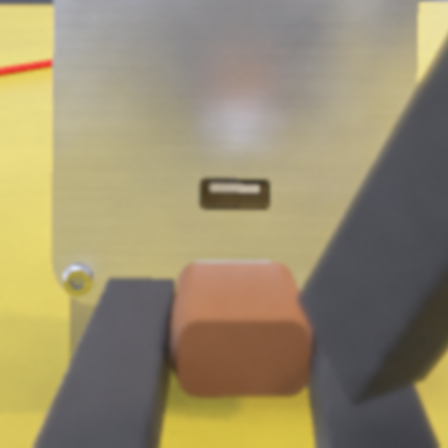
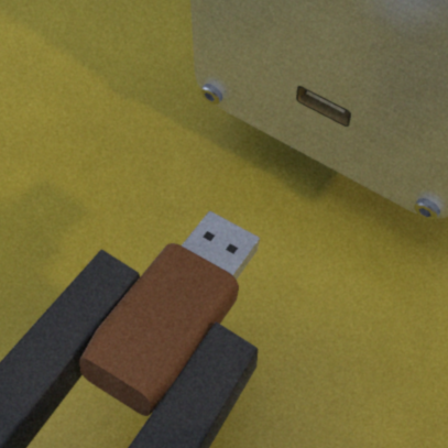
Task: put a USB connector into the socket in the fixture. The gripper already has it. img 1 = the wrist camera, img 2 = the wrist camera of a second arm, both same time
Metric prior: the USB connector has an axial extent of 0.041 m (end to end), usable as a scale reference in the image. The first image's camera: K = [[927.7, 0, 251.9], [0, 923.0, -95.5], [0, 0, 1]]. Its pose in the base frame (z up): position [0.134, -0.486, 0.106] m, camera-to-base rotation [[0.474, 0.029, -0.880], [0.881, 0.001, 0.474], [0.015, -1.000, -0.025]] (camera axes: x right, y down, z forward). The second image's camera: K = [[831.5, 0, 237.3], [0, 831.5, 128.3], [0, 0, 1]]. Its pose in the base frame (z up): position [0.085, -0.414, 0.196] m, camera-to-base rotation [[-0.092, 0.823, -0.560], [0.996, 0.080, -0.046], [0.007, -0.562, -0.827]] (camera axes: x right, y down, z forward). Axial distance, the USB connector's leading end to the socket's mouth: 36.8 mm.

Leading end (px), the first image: (233, 276)
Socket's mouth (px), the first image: (234, 194)
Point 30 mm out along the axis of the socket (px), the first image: (232, 256)
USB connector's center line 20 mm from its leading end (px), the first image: (237, 309)
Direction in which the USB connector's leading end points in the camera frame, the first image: [-0.05, 0.17, 0.98]
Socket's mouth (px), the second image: (323, 106)
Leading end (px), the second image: (233, 230)
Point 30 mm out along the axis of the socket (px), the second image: (250, 204)
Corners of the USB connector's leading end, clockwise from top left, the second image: (209, 209), (260, 237), (257, 250), (207, 223)
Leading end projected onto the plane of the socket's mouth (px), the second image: (323, 107)
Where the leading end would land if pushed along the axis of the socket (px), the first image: (235, 195)

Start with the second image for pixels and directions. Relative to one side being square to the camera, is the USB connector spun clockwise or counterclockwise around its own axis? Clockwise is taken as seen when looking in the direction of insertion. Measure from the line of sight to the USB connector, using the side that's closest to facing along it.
Counterclockwise

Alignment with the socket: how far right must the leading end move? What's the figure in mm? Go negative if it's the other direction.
-0.2

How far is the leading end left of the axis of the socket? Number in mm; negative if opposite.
-0.2

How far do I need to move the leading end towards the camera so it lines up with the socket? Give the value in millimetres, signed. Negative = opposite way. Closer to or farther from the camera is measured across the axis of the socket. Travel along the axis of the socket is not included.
+0.2

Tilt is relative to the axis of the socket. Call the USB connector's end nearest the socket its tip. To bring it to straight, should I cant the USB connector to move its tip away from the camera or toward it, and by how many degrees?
Tip toward the camera, 11°

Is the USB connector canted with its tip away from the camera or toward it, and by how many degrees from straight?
Tip away from the camera, 11°

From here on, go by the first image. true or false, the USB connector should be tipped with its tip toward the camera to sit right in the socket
true

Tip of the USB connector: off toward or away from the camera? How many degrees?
Away, 11°
